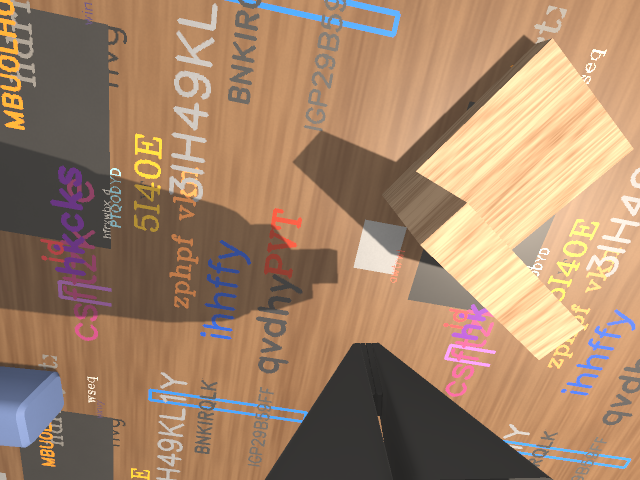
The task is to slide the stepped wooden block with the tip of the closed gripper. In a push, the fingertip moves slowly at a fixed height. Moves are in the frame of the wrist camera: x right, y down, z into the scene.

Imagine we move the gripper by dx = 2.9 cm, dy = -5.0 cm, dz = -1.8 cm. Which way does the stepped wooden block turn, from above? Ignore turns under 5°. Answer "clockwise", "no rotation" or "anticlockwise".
clockwise

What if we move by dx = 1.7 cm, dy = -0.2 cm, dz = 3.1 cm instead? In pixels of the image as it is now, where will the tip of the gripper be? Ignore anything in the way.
(393, 325)

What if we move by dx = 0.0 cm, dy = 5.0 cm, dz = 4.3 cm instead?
(354, 424)
